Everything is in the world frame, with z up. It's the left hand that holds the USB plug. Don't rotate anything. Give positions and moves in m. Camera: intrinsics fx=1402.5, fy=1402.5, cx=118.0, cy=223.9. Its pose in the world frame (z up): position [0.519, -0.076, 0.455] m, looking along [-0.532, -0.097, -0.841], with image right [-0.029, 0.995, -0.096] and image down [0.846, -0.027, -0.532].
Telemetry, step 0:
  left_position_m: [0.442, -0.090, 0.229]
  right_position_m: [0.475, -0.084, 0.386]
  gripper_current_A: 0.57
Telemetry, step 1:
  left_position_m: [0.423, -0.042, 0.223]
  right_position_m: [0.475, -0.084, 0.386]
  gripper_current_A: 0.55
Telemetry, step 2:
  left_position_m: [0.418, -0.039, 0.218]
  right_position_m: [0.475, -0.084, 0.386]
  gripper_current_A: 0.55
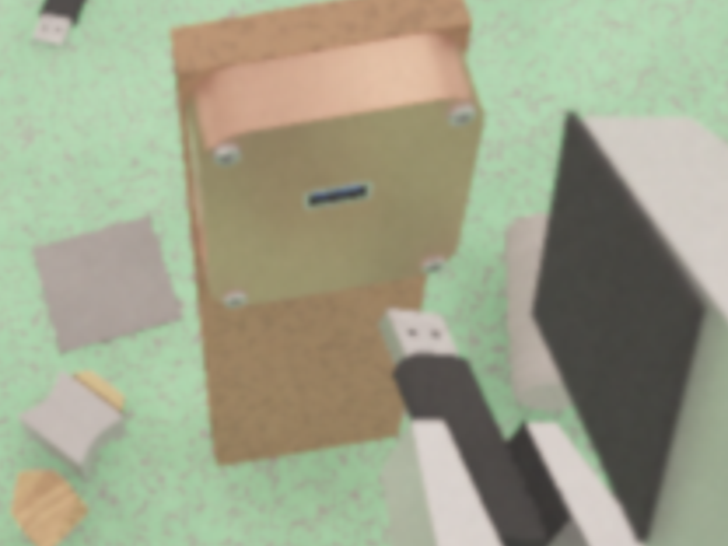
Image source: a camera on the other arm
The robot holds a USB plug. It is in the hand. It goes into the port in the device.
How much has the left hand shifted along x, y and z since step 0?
[-0.024, 0.051, -0.011]

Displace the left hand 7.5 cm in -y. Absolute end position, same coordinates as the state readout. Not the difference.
[0.418, -0.114, 0.218]

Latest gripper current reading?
0.55 A
